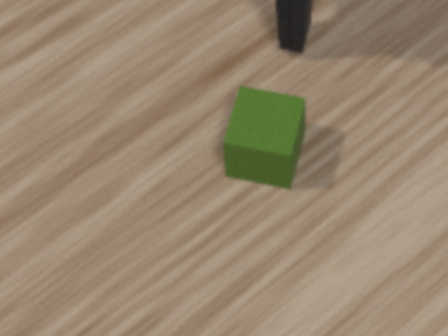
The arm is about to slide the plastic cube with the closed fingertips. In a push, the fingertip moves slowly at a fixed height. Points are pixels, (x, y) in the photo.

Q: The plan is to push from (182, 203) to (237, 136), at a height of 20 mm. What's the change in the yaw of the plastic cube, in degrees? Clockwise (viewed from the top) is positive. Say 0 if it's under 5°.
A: 27
